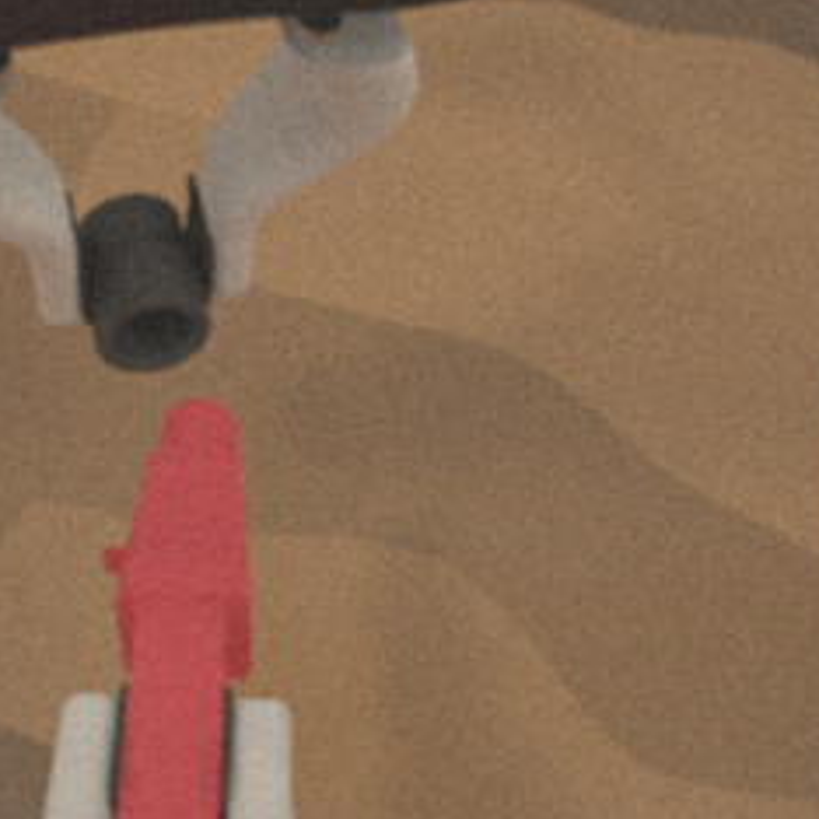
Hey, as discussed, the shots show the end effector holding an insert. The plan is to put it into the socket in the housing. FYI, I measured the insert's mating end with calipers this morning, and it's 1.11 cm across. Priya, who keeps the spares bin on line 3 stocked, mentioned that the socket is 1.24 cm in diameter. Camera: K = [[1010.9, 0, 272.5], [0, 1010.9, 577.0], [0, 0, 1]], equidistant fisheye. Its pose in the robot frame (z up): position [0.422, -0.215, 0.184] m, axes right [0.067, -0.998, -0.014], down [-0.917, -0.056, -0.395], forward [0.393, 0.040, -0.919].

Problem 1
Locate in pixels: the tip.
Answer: [200, 426]

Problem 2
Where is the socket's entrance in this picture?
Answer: [154, 338]

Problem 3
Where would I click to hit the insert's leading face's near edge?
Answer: [196, 398]

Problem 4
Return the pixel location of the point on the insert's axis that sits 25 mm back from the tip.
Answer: [190, 566]

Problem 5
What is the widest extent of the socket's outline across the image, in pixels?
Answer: 82 px

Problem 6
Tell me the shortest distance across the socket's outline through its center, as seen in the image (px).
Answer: 50 px

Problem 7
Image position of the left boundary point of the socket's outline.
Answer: [114, 348]

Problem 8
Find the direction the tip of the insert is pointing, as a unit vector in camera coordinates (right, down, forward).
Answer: [0.01, -0.79, 0.61]

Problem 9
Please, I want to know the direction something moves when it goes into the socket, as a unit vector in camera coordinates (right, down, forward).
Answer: [-0.25, -0.89, 0.39]

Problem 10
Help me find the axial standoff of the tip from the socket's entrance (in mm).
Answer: 17.8 mm

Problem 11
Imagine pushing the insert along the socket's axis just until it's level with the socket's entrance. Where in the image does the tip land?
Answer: [175, 329]

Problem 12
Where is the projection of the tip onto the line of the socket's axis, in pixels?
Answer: [178, 435]

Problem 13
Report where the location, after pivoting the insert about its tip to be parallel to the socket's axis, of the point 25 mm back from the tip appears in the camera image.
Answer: [242, 585]

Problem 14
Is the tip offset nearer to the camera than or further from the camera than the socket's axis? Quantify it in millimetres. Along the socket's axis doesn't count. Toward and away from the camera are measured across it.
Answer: nearer, 0.8 mm

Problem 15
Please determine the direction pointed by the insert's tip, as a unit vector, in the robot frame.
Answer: [0.97, 0.06, -0.25]

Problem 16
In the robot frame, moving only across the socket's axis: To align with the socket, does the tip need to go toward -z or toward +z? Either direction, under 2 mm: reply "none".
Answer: none

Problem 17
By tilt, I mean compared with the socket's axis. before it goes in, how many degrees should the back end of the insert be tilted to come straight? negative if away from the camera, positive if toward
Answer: -15°

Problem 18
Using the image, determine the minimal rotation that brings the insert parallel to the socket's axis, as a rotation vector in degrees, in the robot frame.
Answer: [4, -13, 14]

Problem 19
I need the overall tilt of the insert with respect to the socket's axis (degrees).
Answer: 20°
